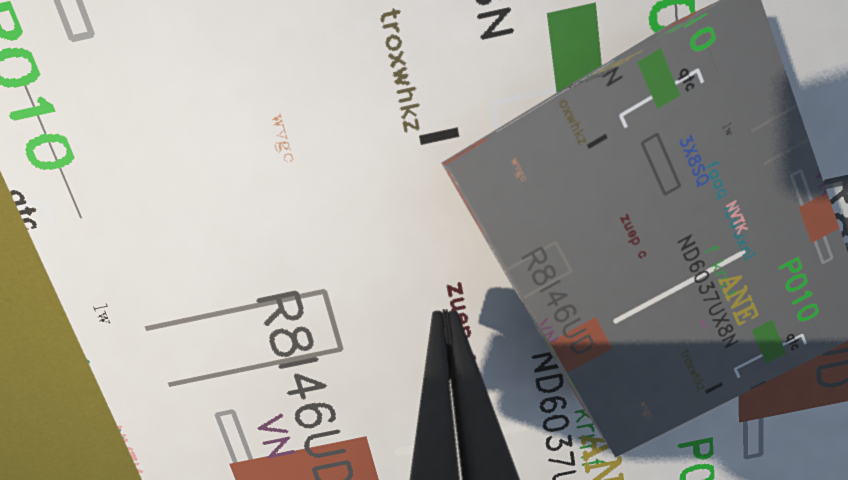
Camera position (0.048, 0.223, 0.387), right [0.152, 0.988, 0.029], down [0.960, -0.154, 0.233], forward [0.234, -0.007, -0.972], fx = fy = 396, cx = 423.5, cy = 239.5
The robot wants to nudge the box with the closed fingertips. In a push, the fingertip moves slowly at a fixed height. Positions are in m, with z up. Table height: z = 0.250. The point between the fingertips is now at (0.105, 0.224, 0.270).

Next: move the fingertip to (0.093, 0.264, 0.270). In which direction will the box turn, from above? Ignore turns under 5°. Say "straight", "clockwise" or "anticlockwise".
straight

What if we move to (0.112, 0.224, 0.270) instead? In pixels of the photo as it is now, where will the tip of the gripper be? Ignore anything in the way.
(447, 348)

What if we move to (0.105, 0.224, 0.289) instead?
(449, 358)
